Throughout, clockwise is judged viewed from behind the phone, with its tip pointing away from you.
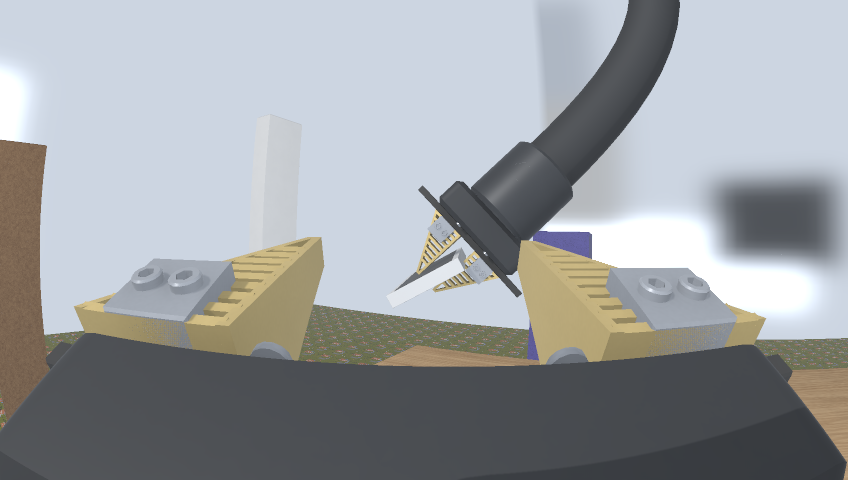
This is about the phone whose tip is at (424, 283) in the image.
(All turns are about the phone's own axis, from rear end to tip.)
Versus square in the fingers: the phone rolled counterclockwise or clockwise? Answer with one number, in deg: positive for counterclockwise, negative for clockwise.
14
